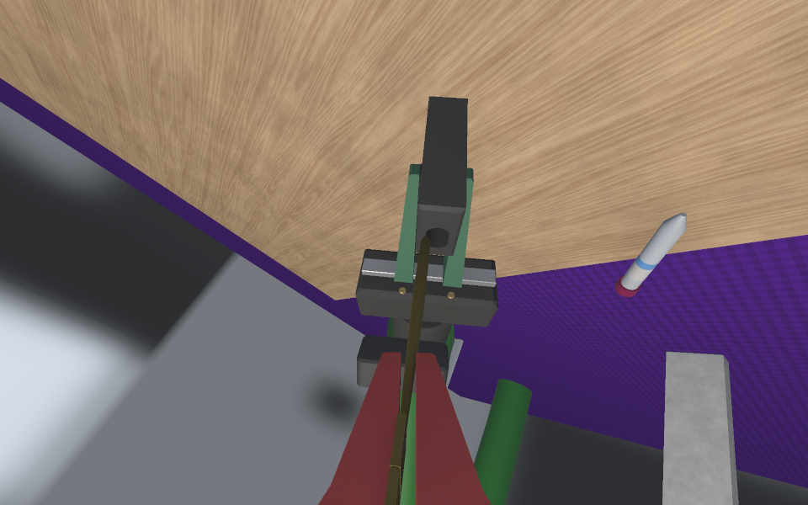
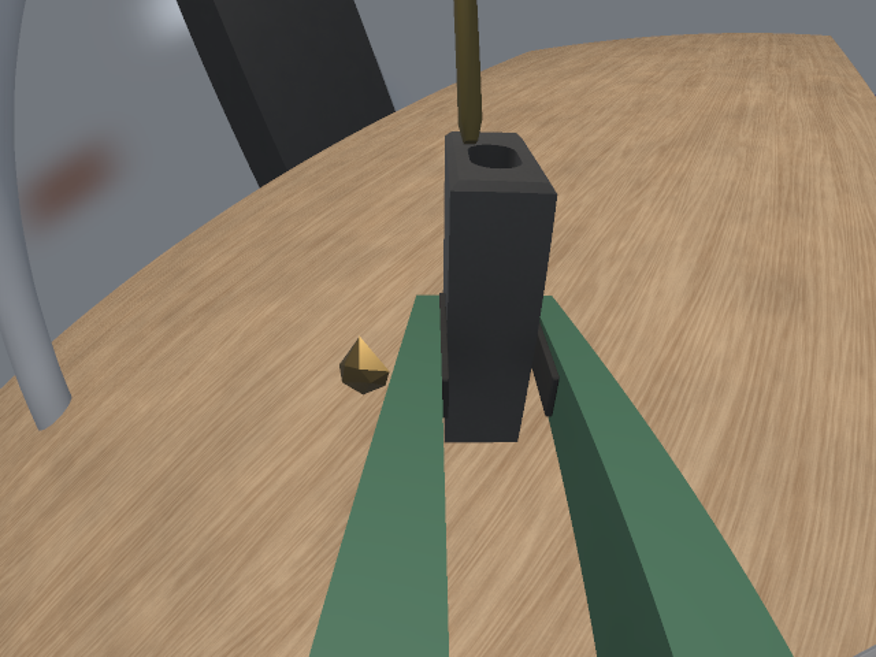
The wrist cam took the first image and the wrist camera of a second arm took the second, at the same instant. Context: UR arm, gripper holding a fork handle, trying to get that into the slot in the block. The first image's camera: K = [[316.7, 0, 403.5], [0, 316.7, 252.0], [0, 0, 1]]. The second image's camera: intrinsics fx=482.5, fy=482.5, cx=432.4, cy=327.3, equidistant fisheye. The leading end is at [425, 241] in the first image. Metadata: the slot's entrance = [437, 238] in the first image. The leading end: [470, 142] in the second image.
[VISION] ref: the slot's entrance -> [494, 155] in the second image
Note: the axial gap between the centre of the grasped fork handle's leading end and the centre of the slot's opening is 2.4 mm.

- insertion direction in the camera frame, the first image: [0.10, -0.87, 0.48]
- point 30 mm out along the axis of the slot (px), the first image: [432, 305]
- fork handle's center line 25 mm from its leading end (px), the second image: [465, 22]
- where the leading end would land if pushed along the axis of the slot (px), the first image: [426, 237]
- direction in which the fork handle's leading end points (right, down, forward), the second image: [0.03, 0.97, 0.24]
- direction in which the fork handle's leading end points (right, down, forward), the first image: [0.13, -0.61, 0.78]
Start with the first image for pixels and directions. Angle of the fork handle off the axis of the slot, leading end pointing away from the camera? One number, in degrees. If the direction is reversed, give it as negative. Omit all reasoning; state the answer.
+23
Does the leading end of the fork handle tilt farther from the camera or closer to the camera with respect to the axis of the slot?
farther
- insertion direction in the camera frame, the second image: [0.00, 0.80, 0.60]
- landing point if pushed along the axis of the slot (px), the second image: [470, 154]
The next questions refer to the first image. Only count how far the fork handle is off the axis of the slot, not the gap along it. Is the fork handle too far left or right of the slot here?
left
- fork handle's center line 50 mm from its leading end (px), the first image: [413, 340]
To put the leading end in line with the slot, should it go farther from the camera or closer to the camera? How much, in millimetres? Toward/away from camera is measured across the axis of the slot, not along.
farther, 0.6 mm
